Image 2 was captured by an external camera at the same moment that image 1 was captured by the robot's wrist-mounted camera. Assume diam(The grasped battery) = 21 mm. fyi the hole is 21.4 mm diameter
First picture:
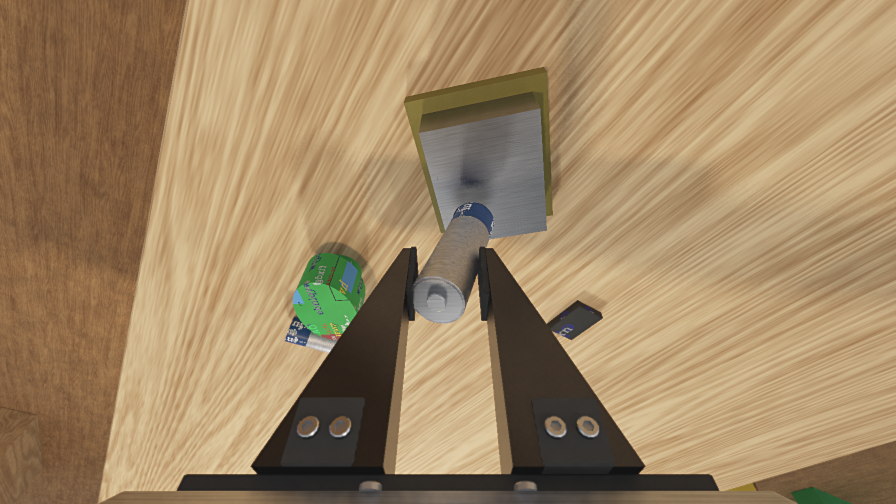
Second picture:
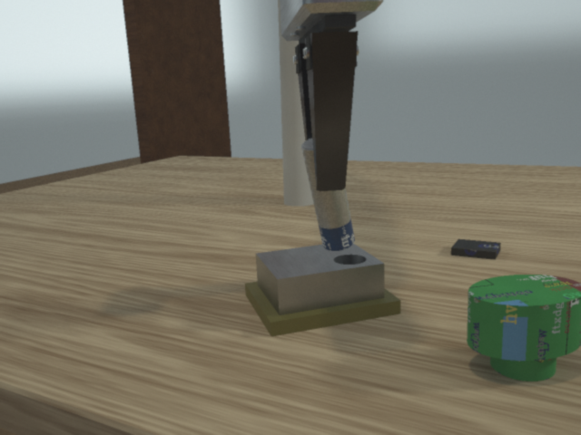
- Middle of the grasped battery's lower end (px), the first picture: (474, 221)
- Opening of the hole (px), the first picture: (472, 218)
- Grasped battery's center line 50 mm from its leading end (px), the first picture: (450, 272)
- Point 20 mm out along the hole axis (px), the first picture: (473, 241)
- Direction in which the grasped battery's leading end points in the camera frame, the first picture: [0.25, -0.48, 0.84]
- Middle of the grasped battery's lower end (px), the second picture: (338, 242)
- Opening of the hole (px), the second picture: (349, 259)
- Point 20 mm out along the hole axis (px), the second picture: (349, 229)
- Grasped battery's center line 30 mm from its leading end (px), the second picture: (330, 201)
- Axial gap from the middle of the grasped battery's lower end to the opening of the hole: 11.9 mm
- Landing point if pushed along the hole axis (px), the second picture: (339, 260)
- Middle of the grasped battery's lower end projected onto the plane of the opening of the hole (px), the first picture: (473, 208)

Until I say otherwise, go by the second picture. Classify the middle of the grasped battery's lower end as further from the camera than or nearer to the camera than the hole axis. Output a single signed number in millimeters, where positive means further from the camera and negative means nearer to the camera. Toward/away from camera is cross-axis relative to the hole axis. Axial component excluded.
-0.8

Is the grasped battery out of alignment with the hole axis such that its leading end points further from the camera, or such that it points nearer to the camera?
Further

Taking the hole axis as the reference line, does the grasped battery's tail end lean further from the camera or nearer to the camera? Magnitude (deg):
Nearer, 15 deg

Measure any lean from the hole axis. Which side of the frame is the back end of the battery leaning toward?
Left

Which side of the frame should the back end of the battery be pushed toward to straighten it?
Right

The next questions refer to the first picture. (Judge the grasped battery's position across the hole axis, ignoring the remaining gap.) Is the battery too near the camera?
Yes

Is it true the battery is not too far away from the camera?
Yes
